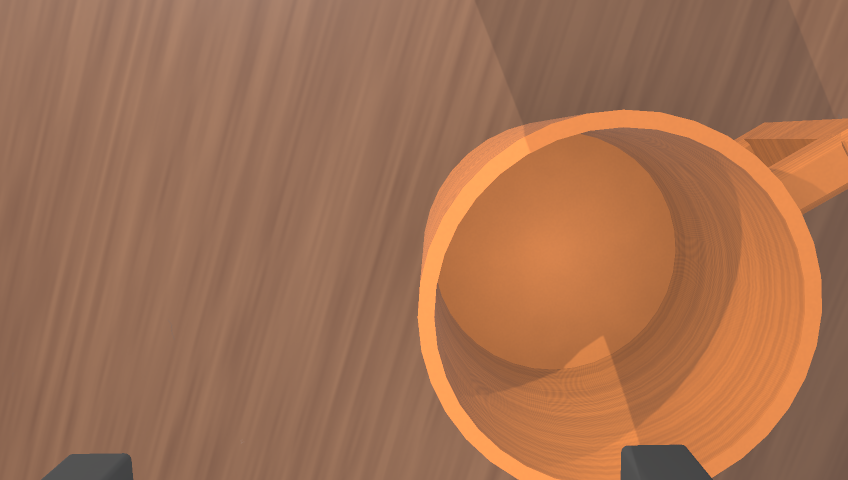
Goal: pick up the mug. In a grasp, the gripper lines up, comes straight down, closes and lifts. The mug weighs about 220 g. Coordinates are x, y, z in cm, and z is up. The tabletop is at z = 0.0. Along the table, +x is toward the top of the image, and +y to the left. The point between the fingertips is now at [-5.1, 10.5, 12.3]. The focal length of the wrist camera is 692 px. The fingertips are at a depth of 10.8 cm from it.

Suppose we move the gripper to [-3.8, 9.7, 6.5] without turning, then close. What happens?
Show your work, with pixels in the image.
Open fingertips: [267, 304] and [589, 298]
Their height above the table: 6.5 cm
Way in: clear.
The fingers overlap it by 1.7 cm from their tips.
Width at the pads: 0.2 cm
Once gripped, the pads press on it head-on.
Weight: about 220 g
Center of mass: [591, 260], 4.6 cm horizontally from the middle of where it's gripped
The pads can hold that.
Answer: It's held firmly, and lifts cleanly.

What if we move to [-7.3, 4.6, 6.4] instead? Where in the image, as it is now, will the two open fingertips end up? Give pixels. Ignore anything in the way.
[481, 444] and [793, 439]

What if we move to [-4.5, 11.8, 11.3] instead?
[78, 413] and [526, 405]

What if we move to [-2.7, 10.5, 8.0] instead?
[213, 270] and [570, 263]
